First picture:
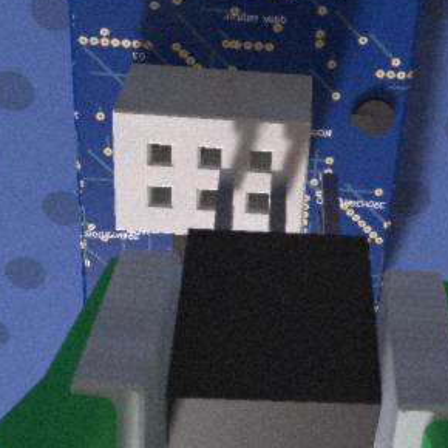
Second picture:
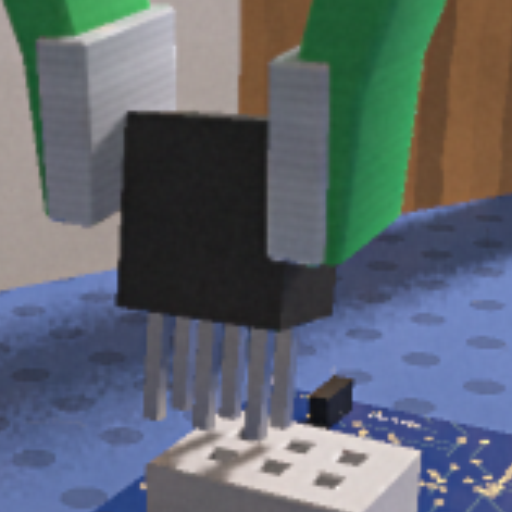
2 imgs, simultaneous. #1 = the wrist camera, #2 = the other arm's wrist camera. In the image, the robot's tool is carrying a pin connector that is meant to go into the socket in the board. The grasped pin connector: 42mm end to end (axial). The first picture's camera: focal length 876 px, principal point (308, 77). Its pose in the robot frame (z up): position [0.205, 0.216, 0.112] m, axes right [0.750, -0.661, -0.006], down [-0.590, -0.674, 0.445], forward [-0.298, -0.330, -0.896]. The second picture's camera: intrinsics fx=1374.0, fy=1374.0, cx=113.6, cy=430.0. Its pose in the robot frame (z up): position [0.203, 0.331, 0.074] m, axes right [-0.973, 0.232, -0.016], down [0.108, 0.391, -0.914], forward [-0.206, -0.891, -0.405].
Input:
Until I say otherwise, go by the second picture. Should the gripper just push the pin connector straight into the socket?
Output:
Not yet. Tilt the pin connector's rear end 3° left and 9° to the near side, pivoting on its tip. Move the pin connector 9.6 mm right and 5.4 mm to the near side. Then slide it straight in.
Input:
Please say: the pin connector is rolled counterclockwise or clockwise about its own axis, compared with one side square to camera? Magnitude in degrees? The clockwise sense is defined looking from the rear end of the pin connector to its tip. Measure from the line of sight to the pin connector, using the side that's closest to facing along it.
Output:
clockwise, 27°
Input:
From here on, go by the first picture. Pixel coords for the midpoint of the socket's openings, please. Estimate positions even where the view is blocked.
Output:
(210, 179)
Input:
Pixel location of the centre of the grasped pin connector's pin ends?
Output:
(277, 195)
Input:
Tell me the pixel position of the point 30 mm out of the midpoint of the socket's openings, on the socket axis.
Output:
(185, 305)
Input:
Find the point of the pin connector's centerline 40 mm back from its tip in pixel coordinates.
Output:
(271, 423)
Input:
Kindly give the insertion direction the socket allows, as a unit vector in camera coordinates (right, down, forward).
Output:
[0.01, -0.44, 0.90]
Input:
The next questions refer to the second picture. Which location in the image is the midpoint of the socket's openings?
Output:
(284, 456)
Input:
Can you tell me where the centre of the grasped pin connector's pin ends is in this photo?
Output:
(216, 422)
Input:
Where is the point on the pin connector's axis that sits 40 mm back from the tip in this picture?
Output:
(236, 134)
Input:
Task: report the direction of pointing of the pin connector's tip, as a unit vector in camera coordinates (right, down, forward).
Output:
[-0.05, 0.97, 0.26]
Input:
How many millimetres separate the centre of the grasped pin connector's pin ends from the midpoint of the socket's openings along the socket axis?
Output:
2.4 mm
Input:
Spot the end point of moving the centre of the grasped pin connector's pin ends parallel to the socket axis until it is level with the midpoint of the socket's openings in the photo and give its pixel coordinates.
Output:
(216, 438)
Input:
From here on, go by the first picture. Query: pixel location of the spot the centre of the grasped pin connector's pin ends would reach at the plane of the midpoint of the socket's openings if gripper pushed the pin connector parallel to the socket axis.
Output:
(277, 186)
